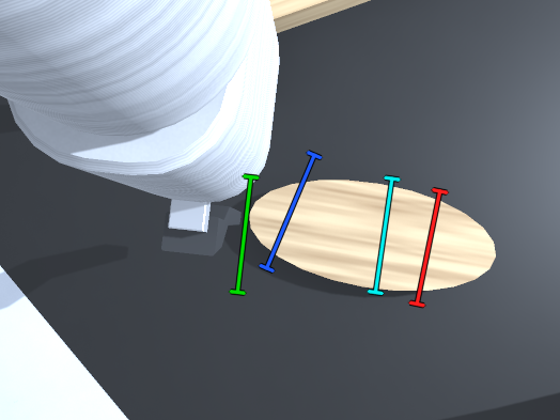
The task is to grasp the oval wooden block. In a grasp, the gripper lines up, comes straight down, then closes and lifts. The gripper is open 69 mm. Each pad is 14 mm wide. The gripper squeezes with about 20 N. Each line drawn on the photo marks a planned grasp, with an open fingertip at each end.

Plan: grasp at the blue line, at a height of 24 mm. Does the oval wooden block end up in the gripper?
No.
